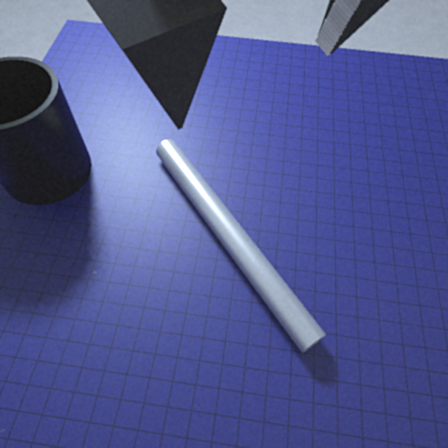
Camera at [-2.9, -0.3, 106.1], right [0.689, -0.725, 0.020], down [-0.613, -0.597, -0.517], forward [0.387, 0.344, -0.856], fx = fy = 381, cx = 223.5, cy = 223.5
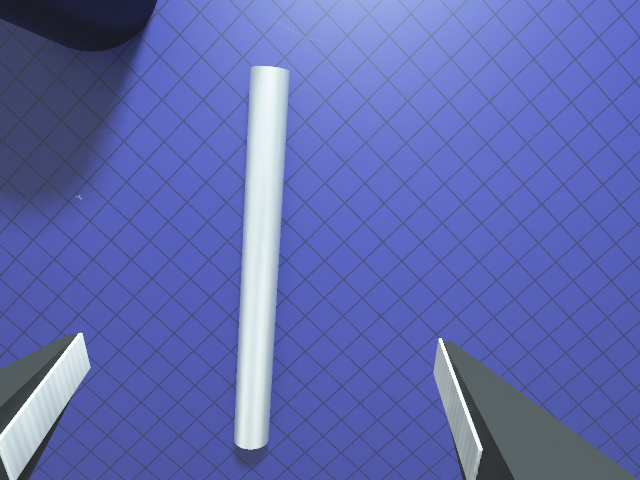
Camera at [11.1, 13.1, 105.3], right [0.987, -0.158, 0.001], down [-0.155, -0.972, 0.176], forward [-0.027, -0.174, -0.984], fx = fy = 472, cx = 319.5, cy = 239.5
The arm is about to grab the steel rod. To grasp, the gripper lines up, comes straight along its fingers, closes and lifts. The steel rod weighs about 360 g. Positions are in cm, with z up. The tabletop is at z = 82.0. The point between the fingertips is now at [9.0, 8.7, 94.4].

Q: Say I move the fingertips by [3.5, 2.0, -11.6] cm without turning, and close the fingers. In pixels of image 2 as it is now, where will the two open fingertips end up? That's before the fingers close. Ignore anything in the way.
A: [265, 200] and [444, 203]

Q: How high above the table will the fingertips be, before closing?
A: 0.9 cm

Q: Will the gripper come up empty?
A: Yes
